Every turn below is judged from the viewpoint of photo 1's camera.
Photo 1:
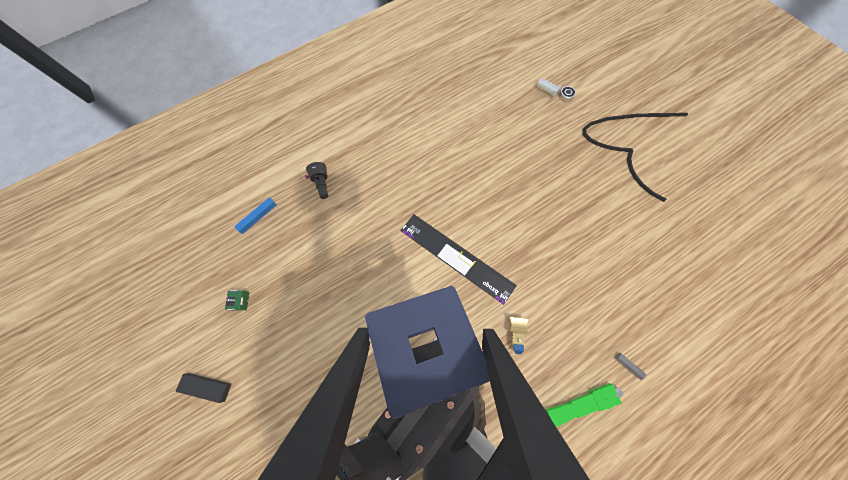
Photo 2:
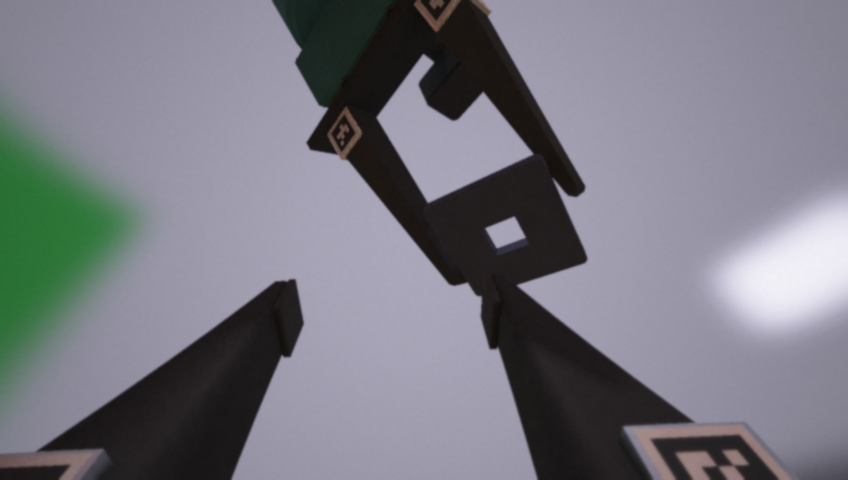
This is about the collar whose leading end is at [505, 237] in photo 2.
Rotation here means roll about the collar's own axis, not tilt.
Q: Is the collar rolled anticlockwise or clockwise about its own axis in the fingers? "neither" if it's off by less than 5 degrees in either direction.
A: Anticlockwise

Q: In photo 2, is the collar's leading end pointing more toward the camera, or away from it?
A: Toward
